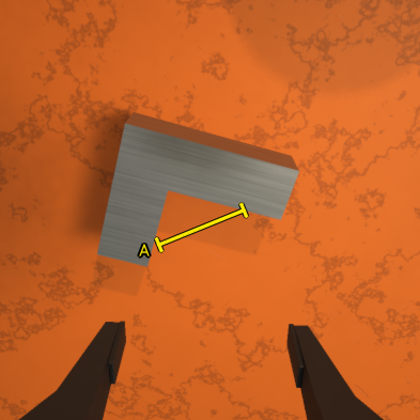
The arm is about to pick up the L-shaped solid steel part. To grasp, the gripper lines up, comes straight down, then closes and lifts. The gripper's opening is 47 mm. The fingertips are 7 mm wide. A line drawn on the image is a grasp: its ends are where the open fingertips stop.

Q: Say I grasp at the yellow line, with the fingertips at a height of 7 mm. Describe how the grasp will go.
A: A finger hits the L-shaped solid steel part on the way in.
